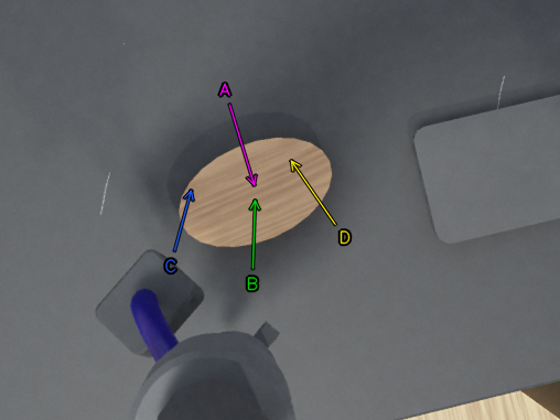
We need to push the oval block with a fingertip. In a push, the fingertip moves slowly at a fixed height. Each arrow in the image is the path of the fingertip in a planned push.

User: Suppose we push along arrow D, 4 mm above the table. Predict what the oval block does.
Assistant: It slides, and turns counterclockwise by about 30° (seen from above).

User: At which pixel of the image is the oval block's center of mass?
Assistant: [255, 192]

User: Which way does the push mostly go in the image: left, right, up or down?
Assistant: up
